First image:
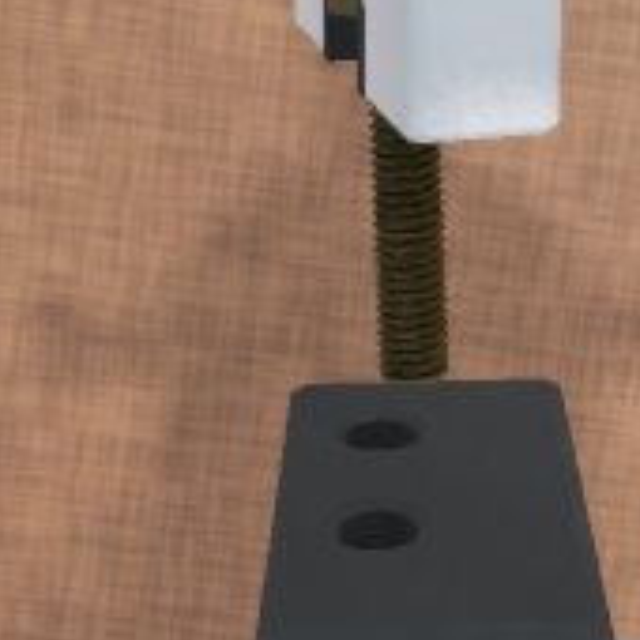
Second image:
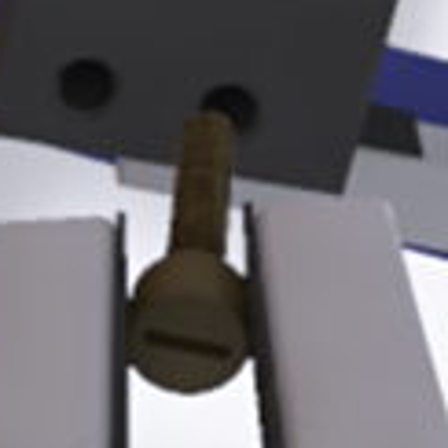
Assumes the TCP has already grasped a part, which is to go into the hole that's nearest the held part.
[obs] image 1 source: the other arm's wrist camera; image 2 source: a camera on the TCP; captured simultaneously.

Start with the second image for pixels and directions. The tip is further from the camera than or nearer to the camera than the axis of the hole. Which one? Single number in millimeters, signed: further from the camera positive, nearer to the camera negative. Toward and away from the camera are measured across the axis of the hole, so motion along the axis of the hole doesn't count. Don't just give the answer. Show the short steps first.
The second image: tip at x=207, y=134, hole at x=228, y=114
The first image: tip at x=414, y=374, hole at x=377, y=522
Let g be the gap along the axis, d the offset away from the second image's camera, and s the offset to the right in the second image
s ≈ -2.1 mm
In the second image it looks 1.5 mm out along the axis: 0.48 g + 0.88 d + 0.01 s = 1.5
In the first image it looks 9.9 mm out along the axis: 0.87 g - 0.15 d - 0.48 s = 9.9
Solving: g = 9.6 mm, d = -3.5 mm
Answer: -3.5
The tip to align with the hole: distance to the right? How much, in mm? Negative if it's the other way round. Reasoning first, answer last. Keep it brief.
Tip at x=207, y=134, hole at x=228, y=114
Gap along the axis ≈ 9.6 mm
Pushed straight in, it lands at x=203, y=84
Its miss has a component of 21.8 px to the left
Scale that way ≈ 10.29 px/mm
Offset = 21.8 / 10.29 = 2.1 mm
Answer: +2.1
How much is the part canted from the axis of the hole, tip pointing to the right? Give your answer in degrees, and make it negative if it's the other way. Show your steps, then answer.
Tip at x=207, y=134
30 mm back along its center line: x=187, y=343
If it were straight, that would be at x=226, y=341
The difference has a component of 38.8 px to the left
At about 13.71 px/mm, that's 38.8 / 13.71 = 2.8 mm
Its rear end leans asin(2.8 / 30) = 5° that way, so its tip points to the right
Answer: +5
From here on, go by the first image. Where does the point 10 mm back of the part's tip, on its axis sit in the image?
x=409, y=234
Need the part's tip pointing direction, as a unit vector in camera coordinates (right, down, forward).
[0.02, 0.98, 0.21]
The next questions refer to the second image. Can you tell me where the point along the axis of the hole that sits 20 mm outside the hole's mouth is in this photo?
x=241, y=229
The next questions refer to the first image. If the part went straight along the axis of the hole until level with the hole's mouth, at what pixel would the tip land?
x=415, y=498
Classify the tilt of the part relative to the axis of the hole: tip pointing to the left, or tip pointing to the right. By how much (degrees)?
right, 1°
